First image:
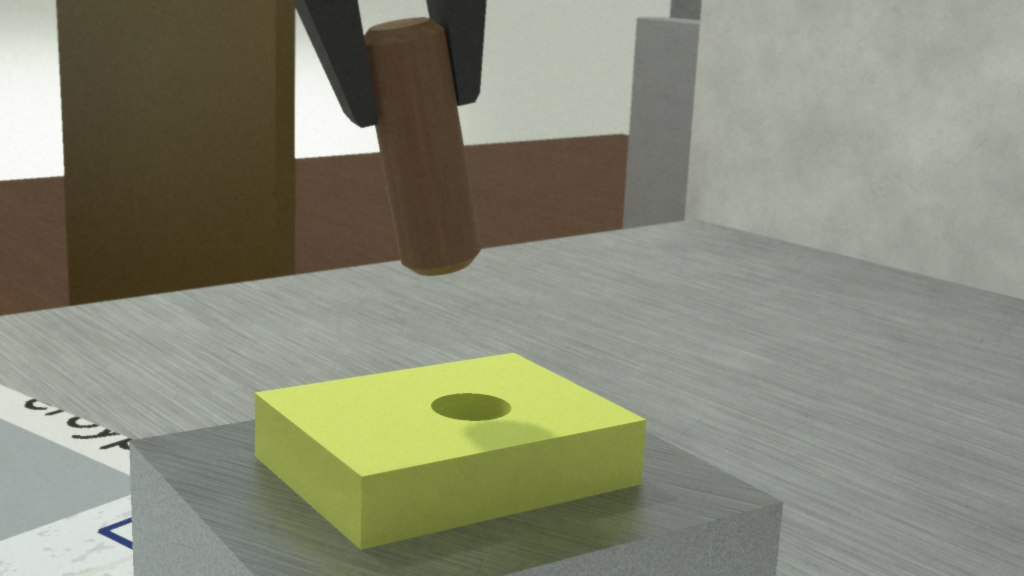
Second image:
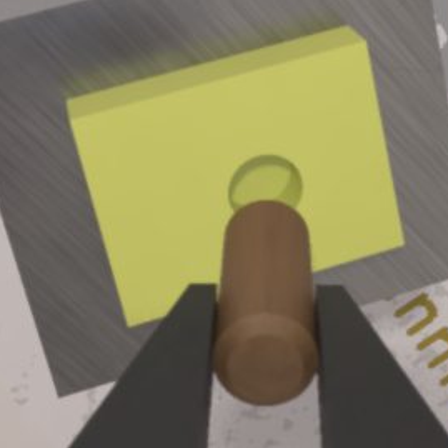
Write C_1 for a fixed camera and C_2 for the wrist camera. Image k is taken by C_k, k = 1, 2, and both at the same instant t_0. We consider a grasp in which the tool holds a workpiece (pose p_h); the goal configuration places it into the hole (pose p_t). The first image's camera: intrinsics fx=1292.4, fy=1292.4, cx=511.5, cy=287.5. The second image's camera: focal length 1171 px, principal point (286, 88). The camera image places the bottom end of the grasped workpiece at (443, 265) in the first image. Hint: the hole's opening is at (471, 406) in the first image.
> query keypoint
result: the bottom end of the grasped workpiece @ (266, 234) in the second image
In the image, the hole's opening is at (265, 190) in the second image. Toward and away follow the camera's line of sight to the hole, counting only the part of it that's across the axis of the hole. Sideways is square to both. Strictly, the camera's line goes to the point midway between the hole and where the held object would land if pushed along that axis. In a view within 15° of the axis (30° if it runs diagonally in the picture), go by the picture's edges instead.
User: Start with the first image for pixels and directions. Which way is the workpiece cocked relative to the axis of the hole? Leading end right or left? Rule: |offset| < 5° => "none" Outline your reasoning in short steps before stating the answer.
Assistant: Leading end at (443, 265)
30 mm back along its center line: (412, 94)
If it were straight, that would be at (448, 90)
The difference has a component of 35.8 px left
At about 6.07 px/mm, that's 35.8 / 6.07 = 5.9 mm
Its tail end leans asin(5.9 / 30) = 11° that way, so its leading end points right
Answer: Right
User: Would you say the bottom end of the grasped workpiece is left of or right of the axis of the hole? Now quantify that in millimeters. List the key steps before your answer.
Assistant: Leading end at (443, 265), hole at (471, 406)
Gap along the axis ≈ 25.3 mm
Pushed straight in, it lands at (438, 404)
Its miss has a component of 32.7 px left
Scale that way ≈ 5.66 px/mm
Offset = 32.7 / 5.66 = 5.8 mm
Answer: 5.8 mm left
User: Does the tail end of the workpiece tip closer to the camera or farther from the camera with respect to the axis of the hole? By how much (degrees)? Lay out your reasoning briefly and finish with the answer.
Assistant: If it were straight, the workpiece would be seen about 76° from end-on
It's seen about 72° from end-on
Its tail end leans 76 - 72 = 4° closer to the camera, so its leading end points farther from the camera
Answer: 4° closer
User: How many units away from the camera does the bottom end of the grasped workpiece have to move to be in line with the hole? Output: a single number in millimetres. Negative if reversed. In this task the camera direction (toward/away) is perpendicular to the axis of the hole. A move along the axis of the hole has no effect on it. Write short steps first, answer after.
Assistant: The first image: leading end at (443, 265), hole at (471, 406)
The second image: leading end at (266, 234), hole at (265, 190)
Let g be the gap along the axis, d the offset away from the first image's camera, and s the offset to the right in the first image
s ≈ -5.8 mm
In the first image it looks 24.0 mm out along the axis: 0.94 g + 0.34 d = 24.0
In the second image it looks 6.3 mm out along the axis: 0.42 g - 0.62 d + 0.66 s = 6.3
Solving: g = 25.3 mm, d = 0.8 mm
Answer: -0.8
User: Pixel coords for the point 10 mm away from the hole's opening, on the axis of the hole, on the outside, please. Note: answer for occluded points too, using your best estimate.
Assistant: (473, 352)
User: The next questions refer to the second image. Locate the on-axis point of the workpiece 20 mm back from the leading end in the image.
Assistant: (266, 291)
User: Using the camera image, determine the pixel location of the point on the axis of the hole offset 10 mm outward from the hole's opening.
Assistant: (277, 210)
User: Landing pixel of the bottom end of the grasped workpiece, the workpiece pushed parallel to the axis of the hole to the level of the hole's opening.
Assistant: (238, 179)
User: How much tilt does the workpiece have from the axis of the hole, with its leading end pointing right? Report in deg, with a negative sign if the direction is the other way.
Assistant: 11
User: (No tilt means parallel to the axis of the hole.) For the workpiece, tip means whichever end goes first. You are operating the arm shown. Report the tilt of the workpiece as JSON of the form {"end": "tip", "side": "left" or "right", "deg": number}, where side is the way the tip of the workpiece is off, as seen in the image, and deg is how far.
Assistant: {"end": "tip", "side": "right", "deg": 11}
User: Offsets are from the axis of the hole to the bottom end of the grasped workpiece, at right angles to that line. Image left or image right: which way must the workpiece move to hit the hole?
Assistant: Image right
